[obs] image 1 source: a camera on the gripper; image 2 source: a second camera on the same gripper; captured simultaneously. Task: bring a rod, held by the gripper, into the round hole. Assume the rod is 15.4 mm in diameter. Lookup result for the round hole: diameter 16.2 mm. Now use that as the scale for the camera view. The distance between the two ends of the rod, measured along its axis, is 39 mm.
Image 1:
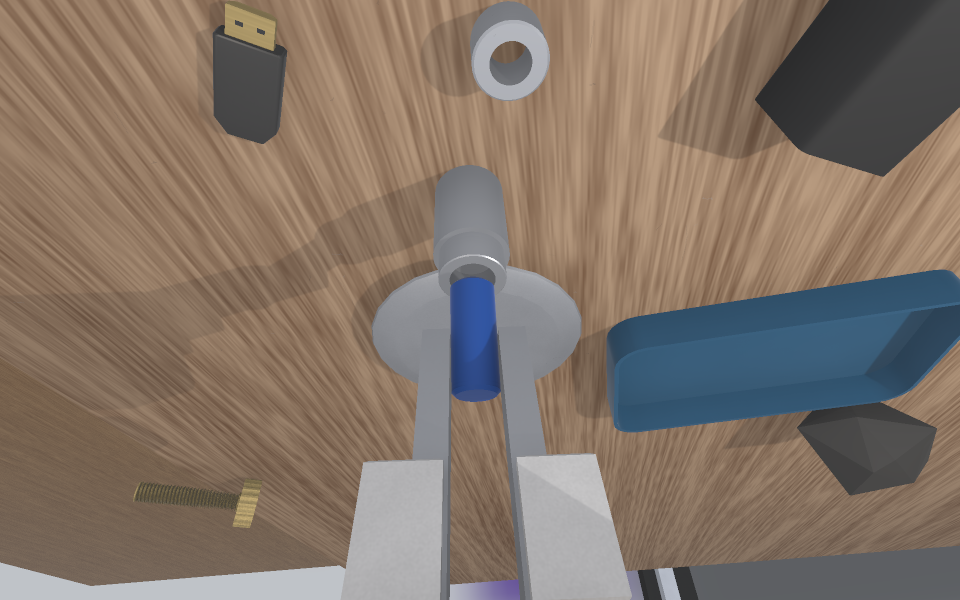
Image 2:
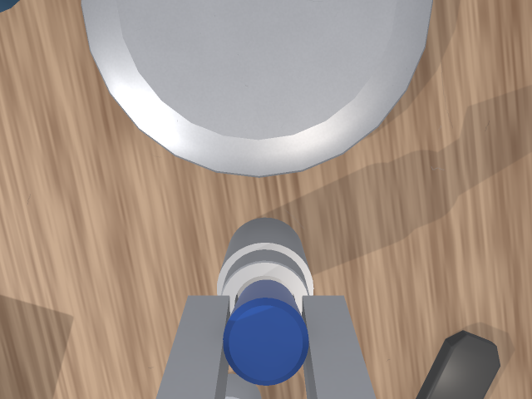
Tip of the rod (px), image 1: (471,286)
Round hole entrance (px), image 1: (472,280)
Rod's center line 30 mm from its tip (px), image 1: (475,368)
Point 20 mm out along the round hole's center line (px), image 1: (474,324)
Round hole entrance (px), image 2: (265,305)
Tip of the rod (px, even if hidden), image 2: (266,309)
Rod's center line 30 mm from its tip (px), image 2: (265,332)
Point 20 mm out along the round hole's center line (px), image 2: (264,338)
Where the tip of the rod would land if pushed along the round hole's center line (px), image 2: (266,305)
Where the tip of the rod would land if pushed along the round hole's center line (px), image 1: (471,280)
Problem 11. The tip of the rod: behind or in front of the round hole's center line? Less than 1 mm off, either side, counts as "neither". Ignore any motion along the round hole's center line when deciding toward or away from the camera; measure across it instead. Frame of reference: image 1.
neither
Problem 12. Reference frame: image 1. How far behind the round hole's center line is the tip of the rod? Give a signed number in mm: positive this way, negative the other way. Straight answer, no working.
0
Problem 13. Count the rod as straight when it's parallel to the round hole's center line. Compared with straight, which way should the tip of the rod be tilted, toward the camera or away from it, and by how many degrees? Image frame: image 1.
Away from the camera, 13°
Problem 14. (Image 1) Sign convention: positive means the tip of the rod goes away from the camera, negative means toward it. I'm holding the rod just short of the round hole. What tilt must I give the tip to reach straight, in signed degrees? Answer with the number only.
13
